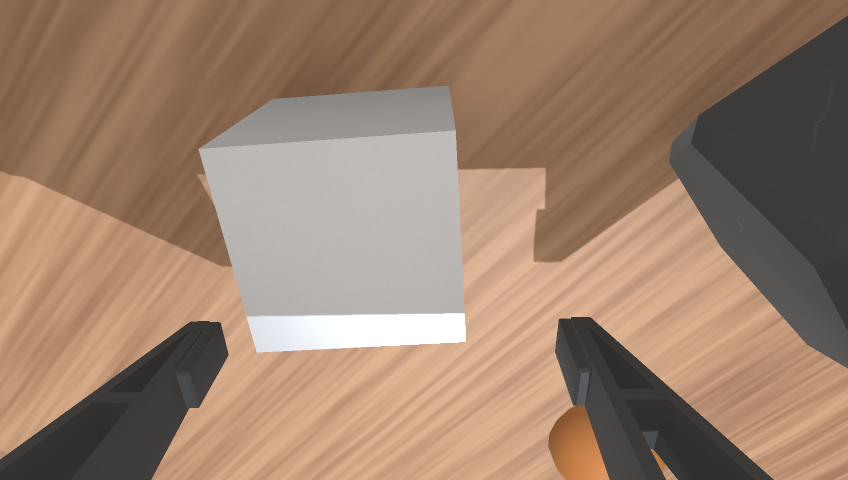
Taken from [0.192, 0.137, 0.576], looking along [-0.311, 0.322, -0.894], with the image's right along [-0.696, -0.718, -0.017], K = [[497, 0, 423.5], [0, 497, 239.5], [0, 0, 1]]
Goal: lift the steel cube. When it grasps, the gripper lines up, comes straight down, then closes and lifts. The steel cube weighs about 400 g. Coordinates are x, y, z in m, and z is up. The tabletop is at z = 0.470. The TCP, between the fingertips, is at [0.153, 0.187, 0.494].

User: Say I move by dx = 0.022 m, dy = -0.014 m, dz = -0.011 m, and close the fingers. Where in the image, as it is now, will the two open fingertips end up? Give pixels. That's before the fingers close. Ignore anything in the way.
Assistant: [196, 204] and [532, 199]

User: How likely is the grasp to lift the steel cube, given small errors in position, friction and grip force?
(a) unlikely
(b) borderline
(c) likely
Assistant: c

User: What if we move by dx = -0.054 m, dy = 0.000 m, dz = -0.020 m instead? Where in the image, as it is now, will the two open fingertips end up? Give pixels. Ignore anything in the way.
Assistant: [412, 407] and [661, 405]

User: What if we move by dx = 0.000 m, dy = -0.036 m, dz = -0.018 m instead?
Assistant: [355, 193] and [672, 188]
